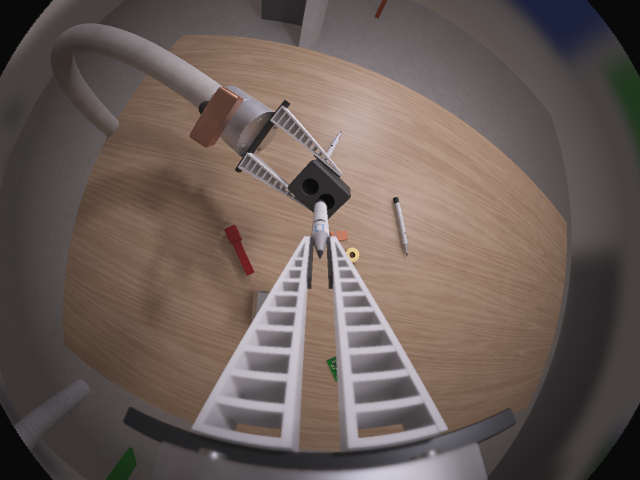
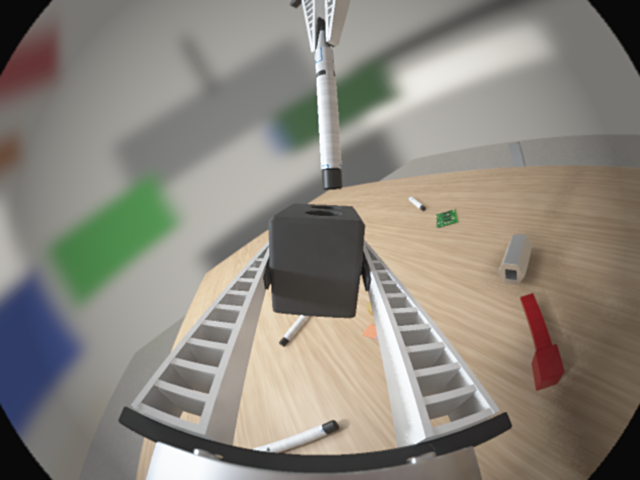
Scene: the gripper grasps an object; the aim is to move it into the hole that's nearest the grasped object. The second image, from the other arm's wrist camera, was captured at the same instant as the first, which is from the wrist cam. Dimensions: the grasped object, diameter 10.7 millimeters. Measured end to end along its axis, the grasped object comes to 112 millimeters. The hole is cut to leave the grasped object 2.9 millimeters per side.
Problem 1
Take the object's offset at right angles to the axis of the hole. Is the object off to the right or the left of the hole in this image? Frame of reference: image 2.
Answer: The right
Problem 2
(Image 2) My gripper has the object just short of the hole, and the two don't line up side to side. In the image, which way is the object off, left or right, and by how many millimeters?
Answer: Right, 3.4 mm
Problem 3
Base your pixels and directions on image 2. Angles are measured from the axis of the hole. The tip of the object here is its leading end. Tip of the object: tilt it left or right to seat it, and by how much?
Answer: Left by 4.9°
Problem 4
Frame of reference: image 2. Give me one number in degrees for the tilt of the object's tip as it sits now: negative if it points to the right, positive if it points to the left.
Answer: -4.9°
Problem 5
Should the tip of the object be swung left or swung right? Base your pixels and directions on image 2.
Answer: It should be swung left.
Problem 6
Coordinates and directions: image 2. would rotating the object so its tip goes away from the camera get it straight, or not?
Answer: yes
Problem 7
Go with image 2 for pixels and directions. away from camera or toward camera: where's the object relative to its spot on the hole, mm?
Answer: toward camera, 2.9 mm
